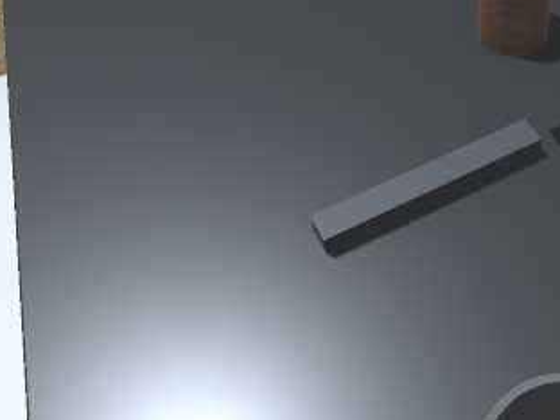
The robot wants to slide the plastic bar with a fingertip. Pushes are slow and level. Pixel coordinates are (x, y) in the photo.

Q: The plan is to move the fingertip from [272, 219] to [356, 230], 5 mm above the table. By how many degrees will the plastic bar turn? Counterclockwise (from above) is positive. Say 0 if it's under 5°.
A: 17
